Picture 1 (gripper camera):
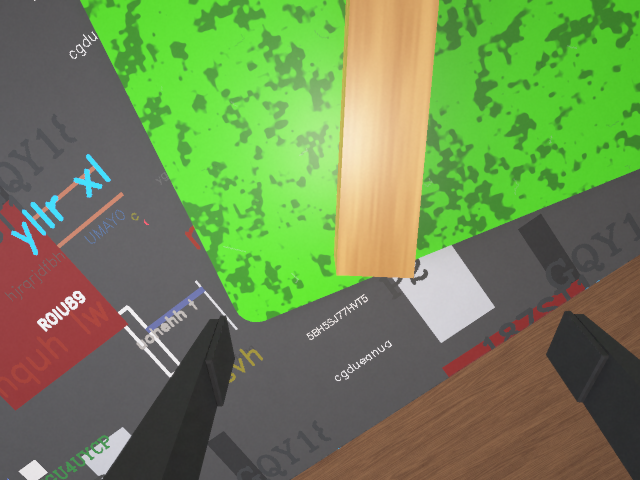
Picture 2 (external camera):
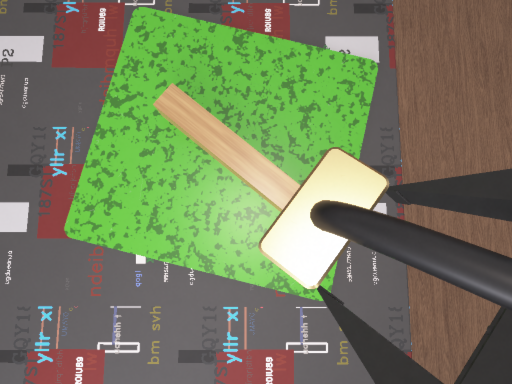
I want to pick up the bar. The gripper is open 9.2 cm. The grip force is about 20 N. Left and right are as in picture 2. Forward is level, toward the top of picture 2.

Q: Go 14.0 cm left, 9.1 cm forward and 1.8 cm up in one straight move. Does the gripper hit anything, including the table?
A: No.
